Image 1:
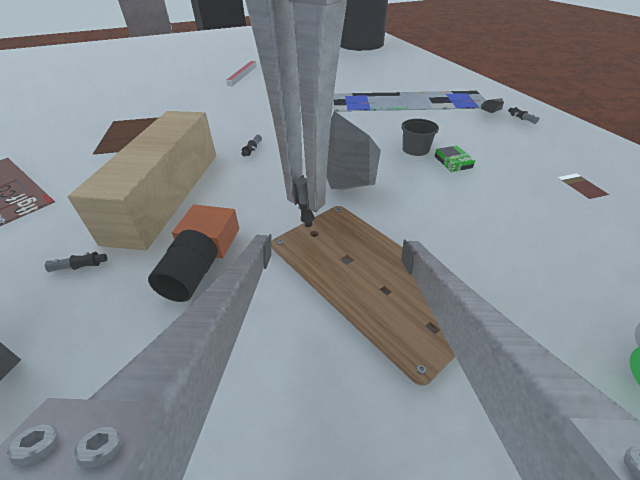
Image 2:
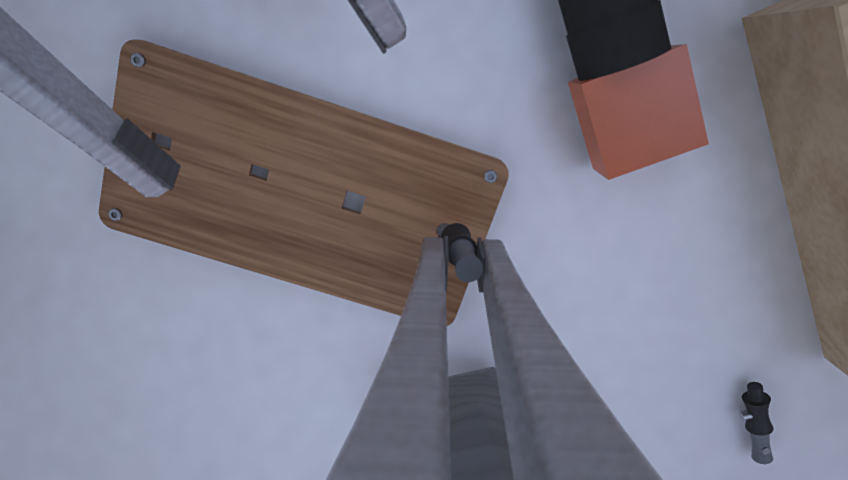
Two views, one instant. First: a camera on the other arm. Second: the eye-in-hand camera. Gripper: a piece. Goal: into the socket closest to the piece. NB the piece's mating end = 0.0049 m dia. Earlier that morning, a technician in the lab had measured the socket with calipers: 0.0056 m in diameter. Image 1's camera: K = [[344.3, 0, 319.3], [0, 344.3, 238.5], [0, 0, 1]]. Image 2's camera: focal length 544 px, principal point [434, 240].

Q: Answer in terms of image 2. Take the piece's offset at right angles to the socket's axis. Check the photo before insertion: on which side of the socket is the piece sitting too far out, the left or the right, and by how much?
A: The right, 3 mm
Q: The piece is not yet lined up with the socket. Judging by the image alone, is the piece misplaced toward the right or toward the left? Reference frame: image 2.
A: Toward the right
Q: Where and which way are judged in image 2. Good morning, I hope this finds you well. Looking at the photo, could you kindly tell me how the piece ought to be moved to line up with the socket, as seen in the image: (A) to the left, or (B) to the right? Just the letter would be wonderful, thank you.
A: A
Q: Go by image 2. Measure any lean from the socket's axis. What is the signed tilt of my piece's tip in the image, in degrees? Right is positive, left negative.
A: -6°
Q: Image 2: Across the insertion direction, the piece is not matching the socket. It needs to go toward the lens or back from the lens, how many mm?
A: Back from the lens, 2 mm.
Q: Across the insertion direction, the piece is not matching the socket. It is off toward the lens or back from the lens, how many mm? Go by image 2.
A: Toward the lens, 2 mm.
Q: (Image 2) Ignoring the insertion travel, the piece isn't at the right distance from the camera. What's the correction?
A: Move it farther from the camera.
